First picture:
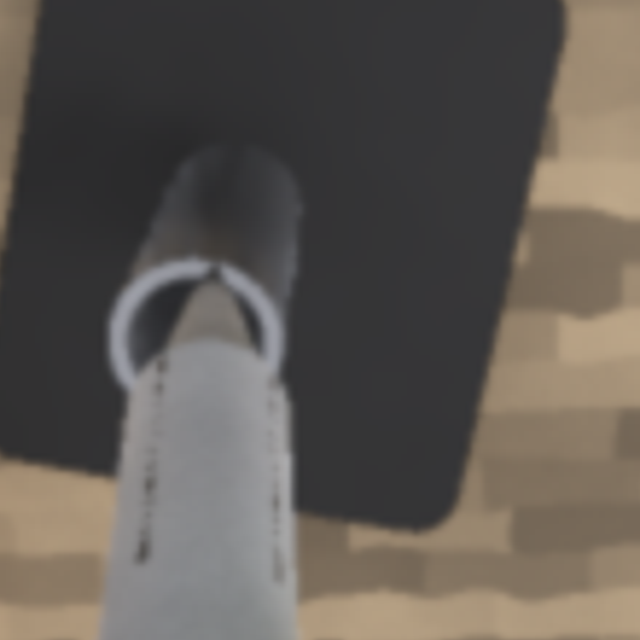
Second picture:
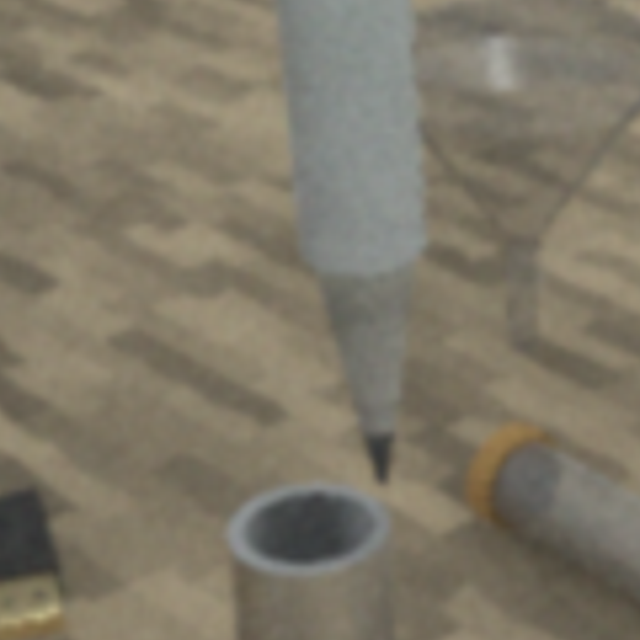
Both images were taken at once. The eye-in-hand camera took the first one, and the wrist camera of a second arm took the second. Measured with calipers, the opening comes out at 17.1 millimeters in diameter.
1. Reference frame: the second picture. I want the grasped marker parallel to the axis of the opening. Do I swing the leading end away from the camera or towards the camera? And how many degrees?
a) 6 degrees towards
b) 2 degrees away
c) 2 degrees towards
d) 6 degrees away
a
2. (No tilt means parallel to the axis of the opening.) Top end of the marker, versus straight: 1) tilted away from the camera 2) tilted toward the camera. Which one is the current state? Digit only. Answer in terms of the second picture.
2
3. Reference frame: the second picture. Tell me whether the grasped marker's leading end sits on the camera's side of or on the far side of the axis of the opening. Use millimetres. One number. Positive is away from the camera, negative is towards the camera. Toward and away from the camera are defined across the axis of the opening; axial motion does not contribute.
4.0
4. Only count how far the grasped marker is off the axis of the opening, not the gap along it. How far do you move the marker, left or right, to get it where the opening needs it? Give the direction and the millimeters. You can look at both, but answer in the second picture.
9.8 mm left
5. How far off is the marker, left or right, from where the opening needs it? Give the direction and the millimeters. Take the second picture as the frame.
9.8 mm right
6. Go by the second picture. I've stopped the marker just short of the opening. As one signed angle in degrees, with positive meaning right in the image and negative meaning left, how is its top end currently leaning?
-2°
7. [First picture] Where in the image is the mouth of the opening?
[195, 342]
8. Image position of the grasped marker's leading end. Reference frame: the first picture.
[213, 271]
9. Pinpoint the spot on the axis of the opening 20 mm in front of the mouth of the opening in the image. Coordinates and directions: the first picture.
[178, 402]
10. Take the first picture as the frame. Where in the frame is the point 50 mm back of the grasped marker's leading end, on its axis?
[205, 474]
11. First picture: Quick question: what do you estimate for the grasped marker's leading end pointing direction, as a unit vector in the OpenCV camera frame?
[-0.07, -0.35, 0.93]
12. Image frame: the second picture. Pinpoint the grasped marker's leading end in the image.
[382, 481]
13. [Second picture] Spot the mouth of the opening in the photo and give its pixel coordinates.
[309, 527]
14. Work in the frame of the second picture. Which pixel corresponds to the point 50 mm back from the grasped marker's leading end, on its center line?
[355, 151]
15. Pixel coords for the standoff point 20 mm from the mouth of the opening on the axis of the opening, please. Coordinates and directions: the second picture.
[300, 393]
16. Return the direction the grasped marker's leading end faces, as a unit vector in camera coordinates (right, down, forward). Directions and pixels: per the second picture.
[0.02, 0.88, 0.48]
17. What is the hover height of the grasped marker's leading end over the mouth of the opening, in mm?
3.6 mm
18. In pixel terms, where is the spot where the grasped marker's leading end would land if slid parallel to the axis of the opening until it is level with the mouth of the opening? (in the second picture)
[383, 505]
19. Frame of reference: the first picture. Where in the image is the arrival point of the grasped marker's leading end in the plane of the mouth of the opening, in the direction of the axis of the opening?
[216, 262]
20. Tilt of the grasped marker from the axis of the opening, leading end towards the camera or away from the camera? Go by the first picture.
towards
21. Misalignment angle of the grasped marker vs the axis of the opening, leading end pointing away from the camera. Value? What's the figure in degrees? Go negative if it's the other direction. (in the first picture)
-4
